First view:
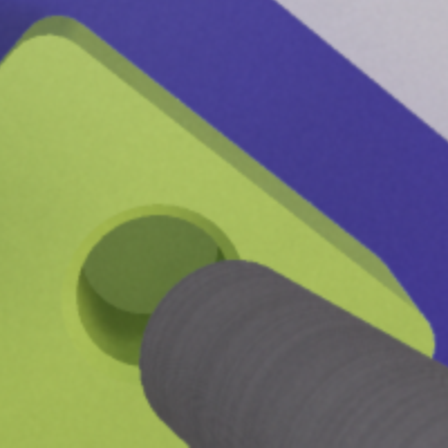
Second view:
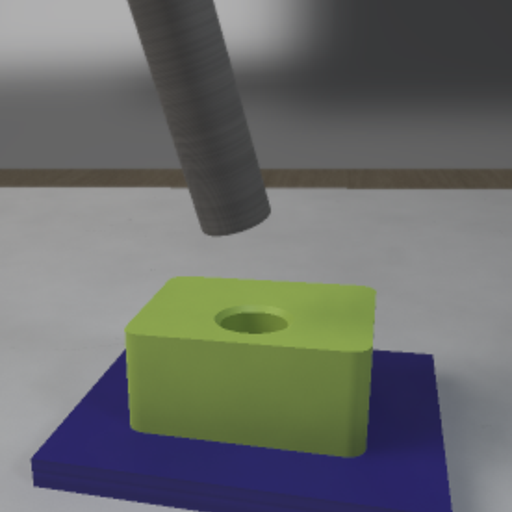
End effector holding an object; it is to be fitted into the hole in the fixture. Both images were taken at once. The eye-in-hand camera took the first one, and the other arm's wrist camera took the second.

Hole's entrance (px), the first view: (155, 294)
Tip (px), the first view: (226, 349)
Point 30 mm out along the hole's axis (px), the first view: (161, 358)
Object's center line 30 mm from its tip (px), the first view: (331, 426)
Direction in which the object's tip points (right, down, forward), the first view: [-0.50, -0.01, 0.87]
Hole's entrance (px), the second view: (254, 318)
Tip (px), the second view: (236, 219)
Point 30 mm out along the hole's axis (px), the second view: (254, 230)
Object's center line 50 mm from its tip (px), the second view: (188, 59)
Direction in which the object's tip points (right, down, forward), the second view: [0.31, 0.85, 0.42]
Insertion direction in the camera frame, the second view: [0.04, 0.94, 0.33]
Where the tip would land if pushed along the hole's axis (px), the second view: (236, 324)
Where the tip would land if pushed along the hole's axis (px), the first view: (208, 277)
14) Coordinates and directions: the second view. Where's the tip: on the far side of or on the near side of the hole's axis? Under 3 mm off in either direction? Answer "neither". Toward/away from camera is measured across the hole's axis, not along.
Near side
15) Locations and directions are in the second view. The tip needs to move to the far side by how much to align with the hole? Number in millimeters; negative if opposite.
5.5
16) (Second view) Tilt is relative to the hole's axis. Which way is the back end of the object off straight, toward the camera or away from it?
Toward the camera, by 9°.
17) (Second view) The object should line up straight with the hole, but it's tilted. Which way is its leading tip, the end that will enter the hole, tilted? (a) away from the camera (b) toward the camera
a
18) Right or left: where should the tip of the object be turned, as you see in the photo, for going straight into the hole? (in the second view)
left
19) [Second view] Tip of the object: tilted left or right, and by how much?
Right by 15°
